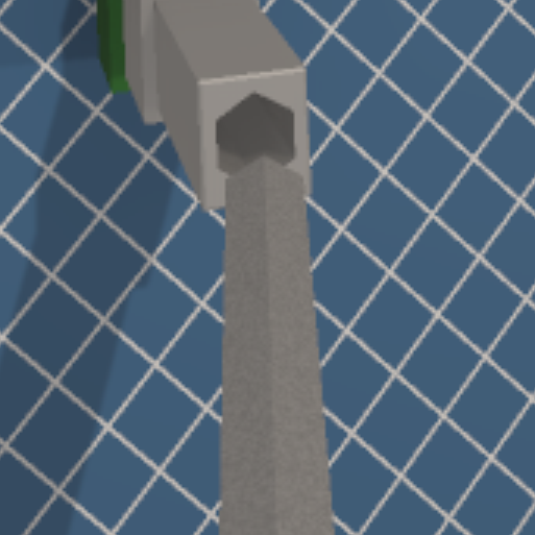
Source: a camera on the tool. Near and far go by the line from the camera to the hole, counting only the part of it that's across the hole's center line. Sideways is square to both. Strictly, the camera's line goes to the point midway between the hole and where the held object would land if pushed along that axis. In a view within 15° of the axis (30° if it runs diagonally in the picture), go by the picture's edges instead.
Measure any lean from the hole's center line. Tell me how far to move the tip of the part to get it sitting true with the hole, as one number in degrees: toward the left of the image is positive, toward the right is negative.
14°
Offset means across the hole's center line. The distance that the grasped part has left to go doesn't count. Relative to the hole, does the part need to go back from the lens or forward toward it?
Back from the lens, 3.1 mm.
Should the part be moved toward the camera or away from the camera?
away from the camera
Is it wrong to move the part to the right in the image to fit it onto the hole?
No
